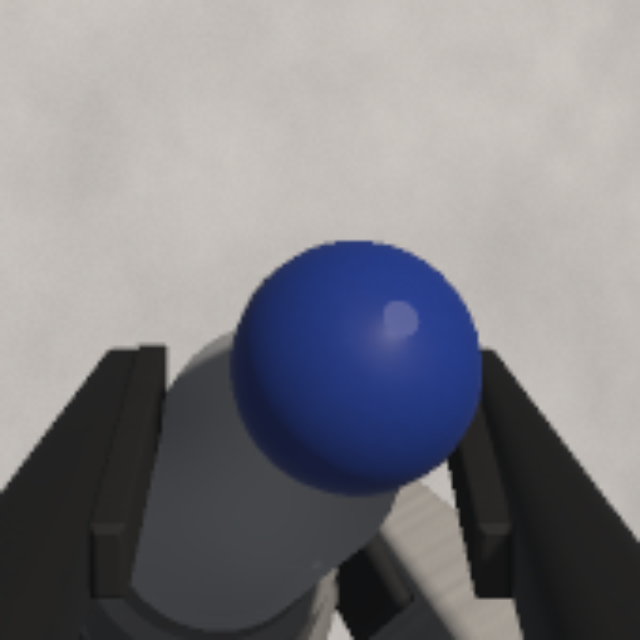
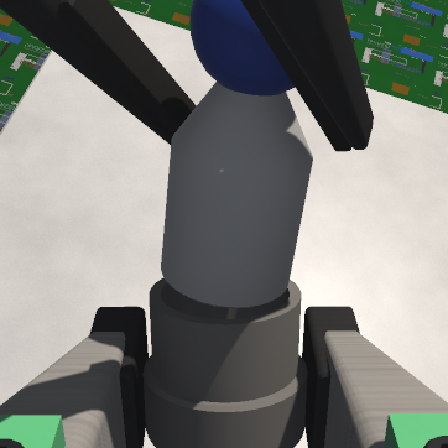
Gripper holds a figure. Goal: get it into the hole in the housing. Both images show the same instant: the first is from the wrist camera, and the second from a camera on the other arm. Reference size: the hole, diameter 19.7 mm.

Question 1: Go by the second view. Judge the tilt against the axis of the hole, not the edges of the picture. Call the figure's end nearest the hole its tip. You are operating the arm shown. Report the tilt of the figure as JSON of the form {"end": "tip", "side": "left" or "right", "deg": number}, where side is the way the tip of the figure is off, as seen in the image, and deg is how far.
{"end": "tip", "side": "left", "deg": 7}
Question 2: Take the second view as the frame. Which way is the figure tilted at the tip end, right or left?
Left
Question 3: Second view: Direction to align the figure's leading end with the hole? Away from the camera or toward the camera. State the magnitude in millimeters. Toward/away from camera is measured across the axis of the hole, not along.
0 mm
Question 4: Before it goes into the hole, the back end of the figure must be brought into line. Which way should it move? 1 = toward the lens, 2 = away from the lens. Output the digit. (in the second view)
2
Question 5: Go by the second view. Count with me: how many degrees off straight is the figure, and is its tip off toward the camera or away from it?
9 degrees, away from the camera.
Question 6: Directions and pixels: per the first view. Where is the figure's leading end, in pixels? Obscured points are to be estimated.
[214, 517]
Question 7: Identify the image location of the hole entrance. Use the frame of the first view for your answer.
[211, 529]
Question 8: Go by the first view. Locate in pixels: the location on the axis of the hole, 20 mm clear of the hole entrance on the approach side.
[232, 437]
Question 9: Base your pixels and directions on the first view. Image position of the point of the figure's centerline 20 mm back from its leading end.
[284, 443]
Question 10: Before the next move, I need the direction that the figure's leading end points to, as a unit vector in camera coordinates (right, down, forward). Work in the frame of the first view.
[-0.31, 0.51, 0.80]
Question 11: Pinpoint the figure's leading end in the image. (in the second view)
[224, 274]
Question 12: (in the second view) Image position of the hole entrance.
[225, 292]
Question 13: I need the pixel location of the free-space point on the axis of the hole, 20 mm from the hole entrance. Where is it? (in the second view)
[224, 162]
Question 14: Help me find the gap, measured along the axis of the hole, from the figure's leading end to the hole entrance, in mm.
3 mm
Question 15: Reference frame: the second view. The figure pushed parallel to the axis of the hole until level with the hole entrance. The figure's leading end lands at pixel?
[224, 292]
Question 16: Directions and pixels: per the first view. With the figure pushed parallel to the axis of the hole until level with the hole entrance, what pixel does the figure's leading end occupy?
[211, 530]
